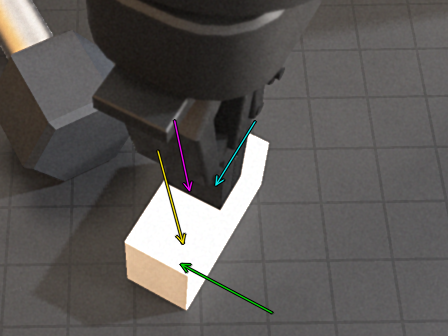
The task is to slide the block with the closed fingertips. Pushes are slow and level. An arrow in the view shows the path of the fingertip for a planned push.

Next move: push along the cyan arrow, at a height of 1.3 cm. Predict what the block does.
It slides along with almost no turn.
